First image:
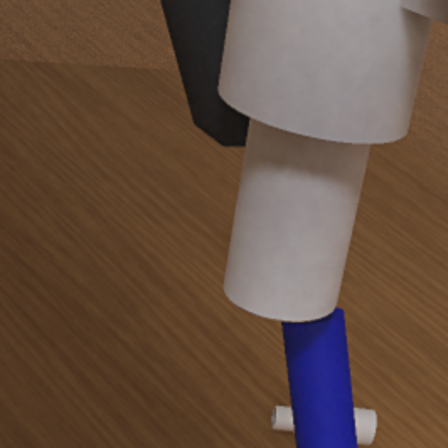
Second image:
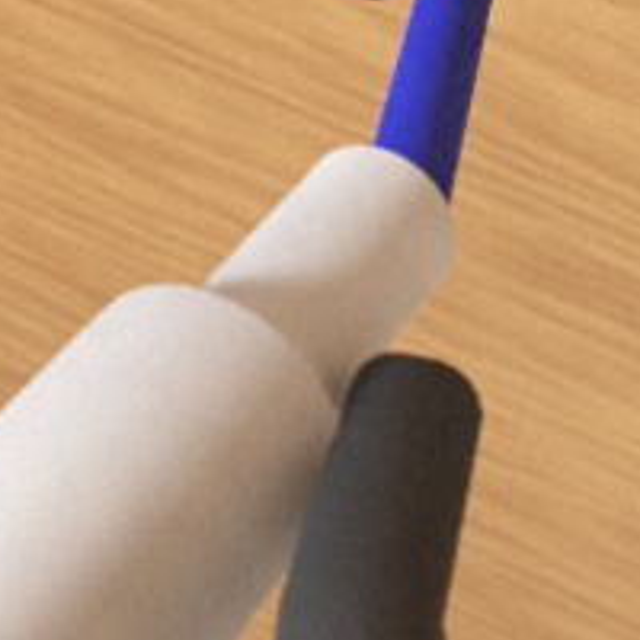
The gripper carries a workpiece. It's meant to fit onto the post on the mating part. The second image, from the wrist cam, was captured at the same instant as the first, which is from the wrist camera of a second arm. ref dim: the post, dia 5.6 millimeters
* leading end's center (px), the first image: (280, 296)
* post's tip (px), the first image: (312, 314)
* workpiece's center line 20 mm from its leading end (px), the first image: (321, 77)
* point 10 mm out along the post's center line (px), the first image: (300, 206)
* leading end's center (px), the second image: (384, 216)
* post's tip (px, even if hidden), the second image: (394, 242)
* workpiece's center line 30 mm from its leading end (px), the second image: (52, 601)
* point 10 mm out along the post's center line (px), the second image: (366, 352)
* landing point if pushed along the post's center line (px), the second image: (391, 190)
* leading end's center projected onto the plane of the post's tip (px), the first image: (283, 325)

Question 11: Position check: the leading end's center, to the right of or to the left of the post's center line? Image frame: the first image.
left

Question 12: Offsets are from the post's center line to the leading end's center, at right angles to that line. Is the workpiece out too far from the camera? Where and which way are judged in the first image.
No

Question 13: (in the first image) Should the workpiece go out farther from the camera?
Yes

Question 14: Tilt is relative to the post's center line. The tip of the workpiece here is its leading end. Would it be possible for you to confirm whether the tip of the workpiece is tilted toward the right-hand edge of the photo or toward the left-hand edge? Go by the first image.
It is tilted toward the left-hand edge.

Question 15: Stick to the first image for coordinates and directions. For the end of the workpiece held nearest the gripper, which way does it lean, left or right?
right

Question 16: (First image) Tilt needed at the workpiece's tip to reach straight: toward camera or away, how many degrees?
Toward, 13.6°

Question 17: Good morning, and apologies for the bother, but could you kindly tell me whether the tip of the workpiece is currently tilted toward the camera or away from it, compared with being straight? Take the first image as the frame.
Away

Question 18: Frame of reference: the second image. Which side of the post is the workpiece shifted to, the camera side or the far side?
The camera side, 4 mm.
